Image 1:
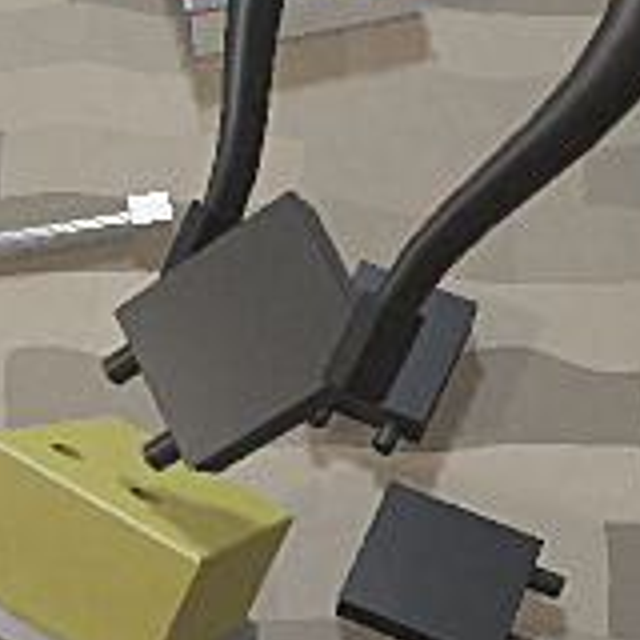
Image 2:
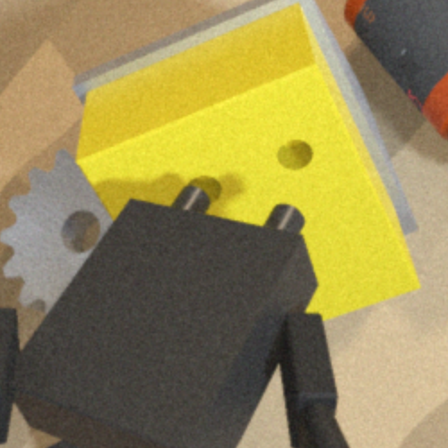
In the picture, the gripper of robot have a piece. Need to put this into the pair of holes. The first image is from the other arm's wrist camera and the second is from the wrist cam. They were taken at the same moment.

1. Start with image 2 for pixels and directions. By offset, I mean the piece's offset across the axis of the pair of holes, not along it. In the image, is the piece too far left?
Yes

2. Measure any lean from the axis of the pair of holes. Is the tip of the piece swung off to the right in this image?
Yes.

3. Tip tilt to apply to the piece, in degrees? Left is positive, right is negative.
+30°

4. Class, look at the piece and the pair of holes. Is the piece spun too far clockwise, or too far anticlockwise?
clockwise

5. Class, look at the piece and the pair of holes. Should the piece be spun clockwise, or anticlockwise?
anticlockwise

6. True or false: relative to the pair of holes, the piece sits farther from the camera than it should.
False

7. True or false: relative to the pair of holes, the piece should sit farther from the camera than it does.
True

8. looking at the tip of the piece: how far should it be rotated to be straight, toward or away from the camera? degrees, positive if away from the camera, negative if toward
+13°

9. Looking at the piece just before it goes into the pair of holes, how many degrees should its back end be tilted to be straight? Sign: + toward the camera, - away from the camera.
+13°

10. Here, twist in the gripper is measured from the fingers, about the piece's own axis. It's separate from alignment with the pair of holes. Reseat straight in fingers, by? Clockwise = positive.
+21°
